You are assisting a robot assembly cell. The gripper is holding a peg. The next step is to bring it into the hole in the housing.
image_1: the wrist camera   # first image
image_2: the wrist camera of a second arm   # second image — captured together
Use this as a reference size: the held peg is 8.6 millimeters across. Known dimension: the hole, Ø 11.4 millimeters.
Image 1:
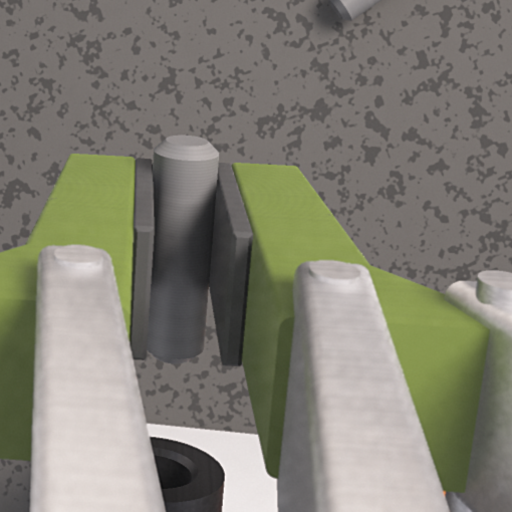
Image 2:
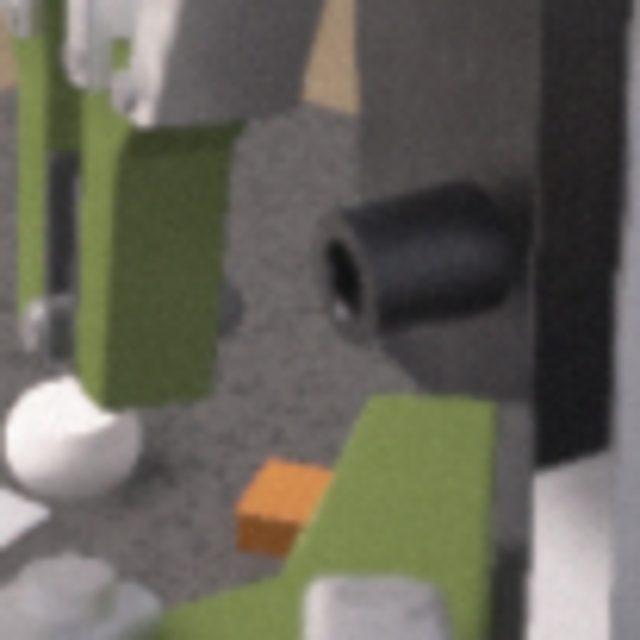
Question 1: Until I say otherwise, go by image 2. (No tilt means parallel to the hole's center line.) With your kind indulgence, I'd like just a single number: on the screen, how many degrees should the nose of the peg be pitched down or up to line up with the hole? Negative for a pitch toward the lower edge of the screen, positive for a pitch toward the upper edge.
+7°

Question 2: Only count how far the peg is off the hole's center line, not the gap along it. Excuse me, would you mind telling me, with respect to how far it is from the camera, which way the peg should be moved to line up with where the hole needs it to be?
Nearer the camera

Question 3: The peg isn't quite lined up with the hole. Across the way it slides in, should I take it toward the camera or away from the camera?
toward

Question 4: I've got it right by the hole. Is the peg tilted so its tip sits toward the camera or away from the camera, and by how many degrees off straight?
Tip away from the camera, 5°

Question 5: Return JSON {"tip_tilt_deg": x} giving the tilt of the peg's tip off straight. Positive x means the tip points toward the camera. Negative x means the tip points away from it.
{"tip_tilt_deg": -5}
